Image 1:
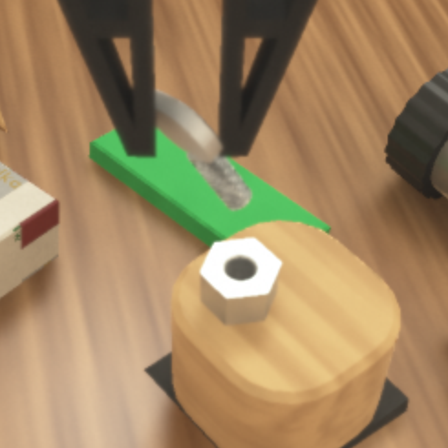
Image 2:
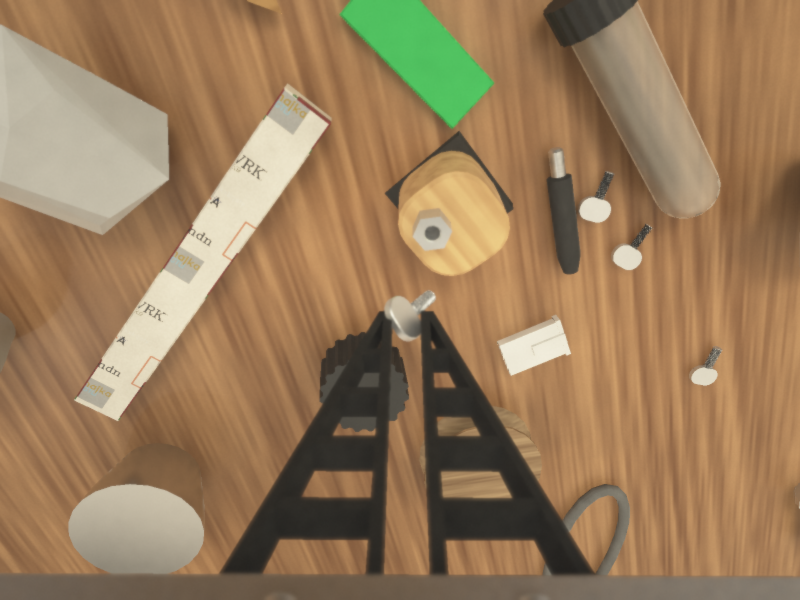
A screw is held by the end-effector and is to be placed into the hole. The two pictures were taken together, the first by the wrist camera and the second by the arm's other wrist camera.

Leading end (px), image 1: (239, 199)
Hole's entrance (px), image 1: (240, 267)
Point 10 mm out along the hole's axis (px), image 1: (243, 225)
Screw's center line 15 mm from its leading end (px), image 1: (181, 126)
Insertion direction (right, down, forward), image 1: [0.00, 0.57, 0.82]
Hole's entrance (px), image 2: (432, 234)
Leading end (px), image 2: (430, 296)
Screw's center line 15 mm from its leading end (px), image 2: (403, 318)
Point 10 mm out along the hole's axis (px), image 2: (433, 247)
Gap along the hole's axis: 25.2 mm
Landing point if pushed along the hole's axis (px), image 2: (427, 258)
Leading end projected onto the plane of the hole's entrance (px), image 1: (232, 311)

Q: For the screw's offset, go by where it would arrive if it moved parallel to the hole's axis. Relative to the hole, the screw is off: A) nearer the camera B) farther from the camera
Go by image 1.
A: A

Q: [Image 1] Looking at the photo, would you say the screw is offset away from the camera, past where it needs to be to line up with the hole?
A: No

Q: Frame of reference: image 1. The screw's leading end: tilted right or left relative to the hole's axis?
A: Right

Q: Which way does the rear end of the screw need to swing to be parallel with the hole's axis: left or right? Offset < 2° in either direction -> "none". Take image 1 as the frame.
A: Right

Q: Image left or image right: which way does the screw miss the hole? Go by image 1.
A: Image left

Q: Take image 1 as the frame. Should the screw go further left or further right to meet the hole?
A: right

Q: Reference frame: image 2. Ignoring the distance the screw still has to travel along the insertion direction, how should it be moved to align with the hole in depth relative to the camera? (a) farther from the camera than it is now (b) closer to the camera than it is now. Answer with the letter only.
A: b

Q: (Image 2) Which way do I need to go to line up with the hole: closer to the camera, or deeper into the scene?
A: Closer to the camera.
